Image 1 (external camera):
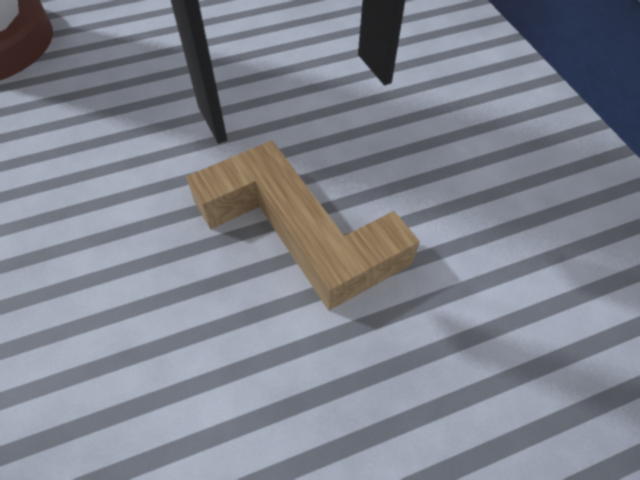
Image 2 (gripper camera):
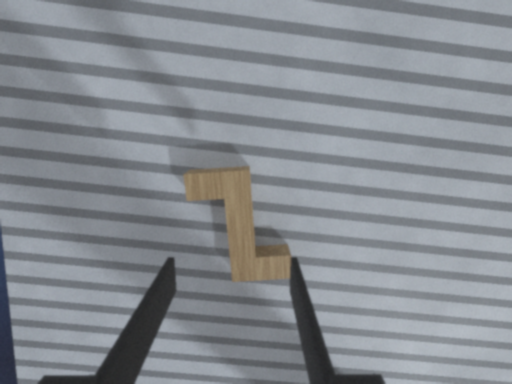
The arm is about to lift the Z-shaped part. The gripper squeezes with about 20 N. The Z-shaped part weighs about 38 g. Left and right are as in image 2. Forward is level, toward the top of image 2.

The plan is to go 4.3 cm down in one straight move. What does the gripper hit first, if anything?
Nothing
